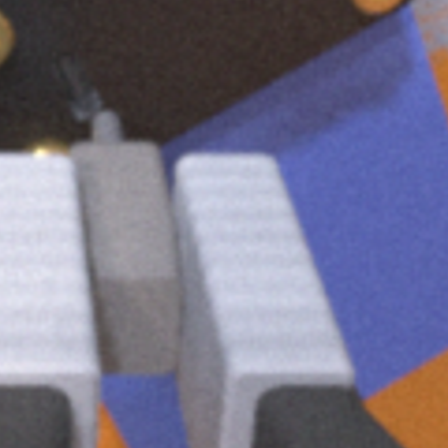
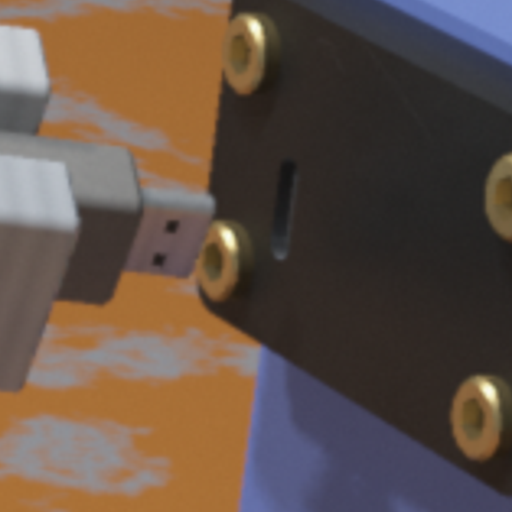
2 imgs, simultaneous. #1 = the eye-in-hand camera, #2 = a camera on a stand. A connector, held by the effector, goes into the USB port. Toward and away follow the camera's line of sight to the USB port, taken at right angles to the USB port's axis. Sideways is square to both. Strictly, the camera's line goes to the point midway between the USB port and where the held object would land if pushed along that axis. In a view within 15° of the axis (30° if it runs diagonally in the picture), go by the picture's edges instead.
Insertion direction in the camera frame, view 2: [0.86, -0.13, 0.49]
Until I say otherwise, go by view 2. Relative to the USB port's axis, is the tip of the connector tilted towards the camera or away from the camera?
Towards
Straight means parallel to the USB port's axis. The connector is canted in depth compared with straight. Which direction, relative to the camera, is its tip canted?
Toward the camera
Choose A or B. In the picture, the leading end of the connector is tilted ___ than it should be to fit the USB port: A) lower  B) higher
A
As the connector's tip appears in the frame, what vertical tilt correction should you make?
Tip tilted up
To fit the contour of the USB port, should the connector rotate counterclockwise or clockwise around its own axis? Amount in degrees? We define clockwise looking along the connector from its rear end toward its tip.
24 deg counterclockwise
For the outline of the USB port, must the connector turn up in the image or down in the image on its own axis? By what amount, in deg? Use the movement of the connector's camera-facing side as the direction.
24 deg up
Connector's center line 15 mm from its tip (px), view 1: [121, 249]
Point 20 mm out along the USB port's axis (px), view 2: [75, 218]
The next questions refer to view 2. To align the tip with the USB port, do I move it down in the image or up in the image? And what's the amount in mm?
2 mm up
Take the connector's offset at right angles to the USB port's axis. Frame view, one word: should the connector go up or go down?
up
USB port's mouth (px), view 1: [77, 87]
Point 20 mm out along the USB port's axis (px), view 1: [157, 200]
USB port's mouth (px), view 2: [284, 208]
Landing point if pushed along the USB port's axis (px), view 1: [79, 109]
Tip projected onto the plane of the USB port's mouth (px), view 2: [275, 234]
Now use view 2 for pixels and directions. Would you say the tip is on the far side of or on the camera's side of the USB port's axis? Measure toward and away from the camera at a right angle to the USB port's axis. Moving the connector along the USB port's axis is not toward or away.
Far side
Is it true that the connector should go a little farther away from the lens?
No
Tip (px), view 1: [104, 146]
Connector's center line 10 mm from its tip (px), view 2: [86, 223]
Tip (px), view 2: [201, 238]
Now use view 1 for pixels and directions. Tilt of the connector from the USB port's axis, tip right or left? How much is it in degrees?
15 deg right
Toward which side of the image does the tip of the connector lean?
Right
